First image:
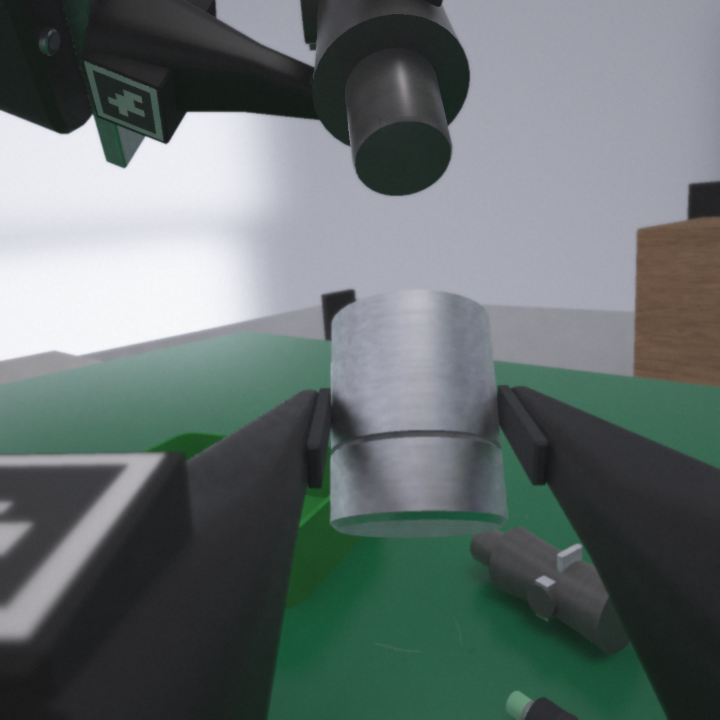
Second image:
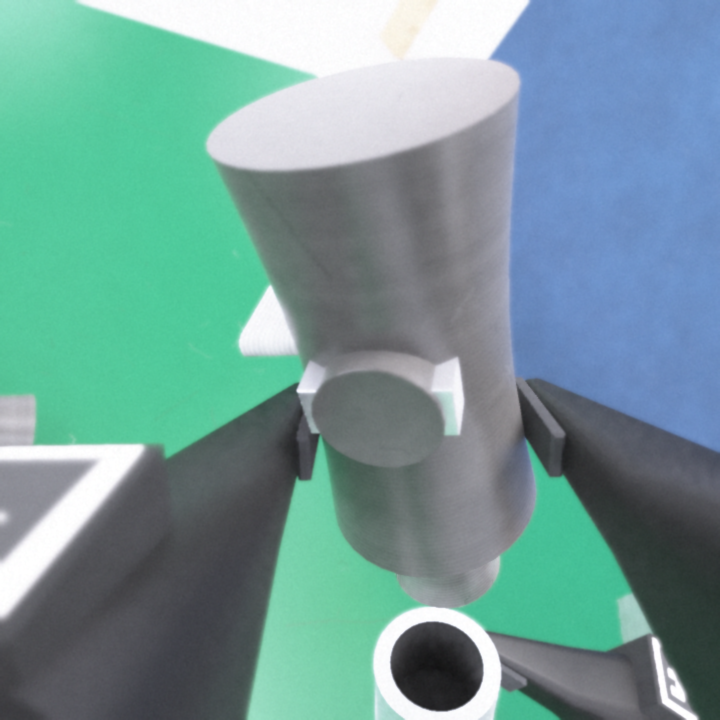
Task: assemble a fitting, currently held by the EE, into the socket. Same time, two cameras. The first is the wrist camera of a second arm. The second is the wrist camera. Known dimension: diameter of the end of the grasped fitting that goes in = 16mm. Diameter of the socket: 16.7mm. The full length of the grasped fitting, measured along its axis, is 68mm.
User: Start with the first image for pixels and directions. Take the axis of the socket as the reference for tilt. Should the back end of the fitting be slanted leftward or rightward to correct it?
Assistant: It should be slanted rightward.
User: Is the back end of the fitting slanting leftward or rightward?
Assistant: It slants leftward.
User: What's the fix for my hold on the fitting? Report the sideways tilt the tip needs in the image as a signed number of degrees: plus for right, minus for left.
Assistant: -5°
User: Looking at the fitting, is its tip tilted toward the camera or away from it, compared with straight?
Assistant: toward
